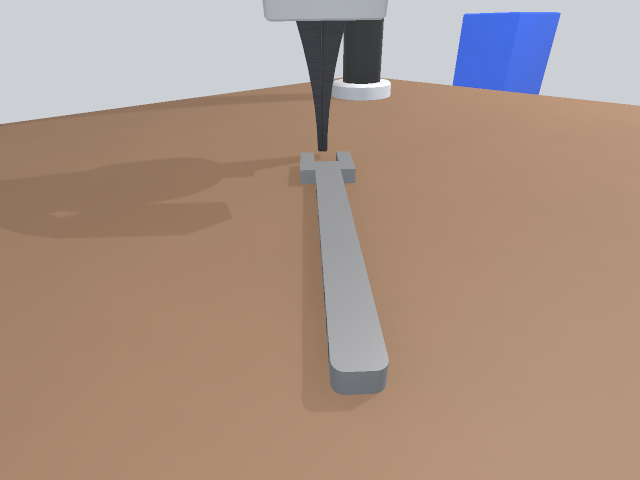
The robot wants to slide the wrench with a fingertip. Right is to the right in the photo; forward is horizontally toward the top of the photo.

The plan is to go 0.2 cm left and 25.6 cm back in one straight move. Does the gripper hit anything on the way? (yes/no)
yes
